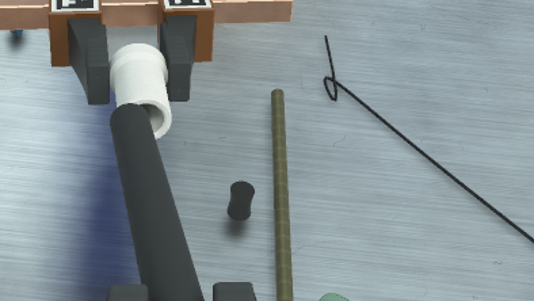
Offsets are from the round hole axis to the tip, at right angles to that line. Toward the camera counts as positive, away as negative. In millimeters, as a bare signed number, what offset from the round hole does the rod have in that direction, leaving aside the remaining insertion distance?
8

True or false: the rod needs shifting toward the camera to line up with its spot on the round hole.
False

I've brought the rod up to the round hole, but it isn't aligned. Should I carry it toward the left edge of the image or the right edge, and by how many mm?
The right edge, 4 mm

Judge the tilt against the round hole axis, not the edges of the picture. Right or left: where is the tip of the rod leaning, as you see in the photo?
left

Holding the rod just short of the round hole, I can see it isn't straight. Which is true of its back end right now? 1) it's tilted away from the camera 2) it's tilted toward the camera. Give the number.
2

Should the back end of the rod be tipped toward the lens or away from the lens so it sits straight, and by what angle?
Away from the lens, 7°
